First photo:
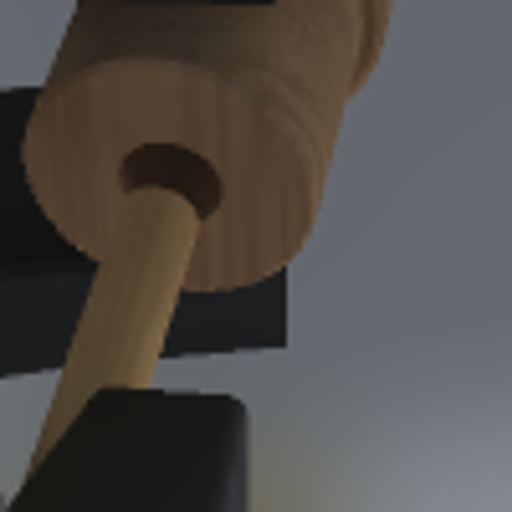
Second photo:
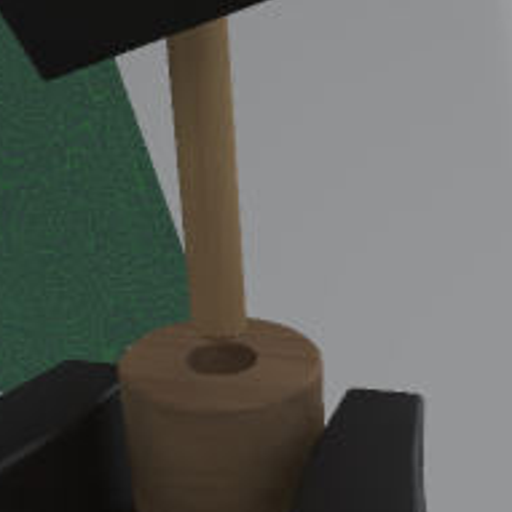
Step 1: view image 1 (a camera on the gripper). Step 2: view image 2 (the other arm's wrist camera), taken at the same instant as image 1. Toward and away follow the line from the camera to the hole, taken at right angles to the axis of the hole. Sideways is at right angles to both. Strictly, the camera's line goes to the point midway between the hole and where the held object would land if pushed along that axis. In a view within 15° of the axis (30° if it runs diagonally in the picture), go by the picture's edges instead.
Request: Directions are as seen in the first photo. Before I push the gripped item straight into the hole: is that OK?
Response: Yes. It's lined up and straight, so push it straight in.
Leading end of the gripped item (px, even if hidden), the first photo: (161,212)
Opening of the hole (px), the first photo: (170,184)
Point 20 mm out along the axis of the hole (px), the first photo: (98,402)
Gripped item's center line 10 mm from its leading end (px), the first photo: (125,319)
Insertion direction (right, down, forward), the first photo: [0.02, -0.72, 0.69]
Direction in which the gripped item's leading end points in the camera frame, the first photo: [0.02, -0.72, 0.69]
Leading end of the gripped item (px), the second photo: (219,331)
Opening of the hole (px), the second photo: (221,358)
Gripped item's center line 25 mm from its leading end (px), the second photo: (198,56)
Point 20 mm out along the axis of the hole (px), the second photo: (206,150)
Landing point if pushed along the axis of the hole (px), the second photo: (221,358)
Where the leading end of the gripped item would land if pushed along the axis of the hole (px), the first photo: (170,184)
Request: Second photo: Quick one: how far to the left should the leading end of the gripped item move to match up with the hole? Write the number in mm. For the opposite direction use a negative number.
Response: 0.0
